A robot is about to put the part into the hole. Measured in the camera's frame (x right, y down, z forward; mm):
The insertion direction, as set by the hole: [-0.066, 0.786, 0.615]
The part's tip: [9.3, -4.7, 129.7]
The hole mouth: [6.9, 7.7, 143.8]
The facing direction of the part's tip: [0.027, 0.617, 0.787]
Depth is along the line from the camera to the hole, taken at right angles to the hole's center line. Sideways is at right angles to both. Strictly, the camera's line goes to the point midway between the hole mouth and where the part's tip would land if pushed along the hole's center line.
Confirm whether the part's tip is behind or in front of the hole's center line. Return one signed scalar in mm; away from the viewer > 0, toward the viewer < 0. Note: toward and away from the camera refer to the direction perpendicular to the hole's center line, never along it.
-3
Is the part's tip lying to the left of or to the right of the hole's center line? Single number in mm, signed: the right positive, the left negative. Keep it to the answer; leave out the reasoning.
2
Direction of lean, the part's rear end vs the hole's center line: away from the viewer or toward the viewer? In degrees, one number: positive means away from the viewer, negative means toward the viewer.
-14
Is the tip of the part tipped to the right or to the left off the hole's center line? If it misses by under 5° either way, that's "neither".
neither
